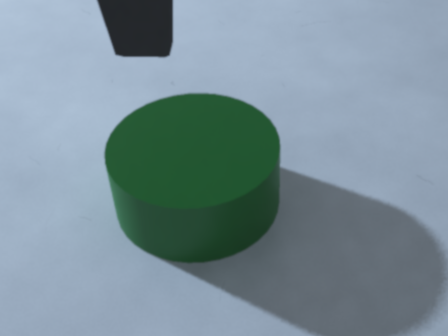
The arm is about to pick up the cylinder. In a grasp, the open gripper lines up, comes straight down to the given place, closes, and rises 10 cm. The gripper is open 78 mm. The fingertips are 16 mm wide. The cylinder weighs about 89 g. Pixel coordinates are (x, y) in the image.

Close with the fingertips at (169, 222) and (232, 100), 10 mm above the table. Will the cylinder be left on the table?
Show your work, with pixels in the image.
Way in: a finger hits the cylinder at (180, 190).
Answer: Yes.
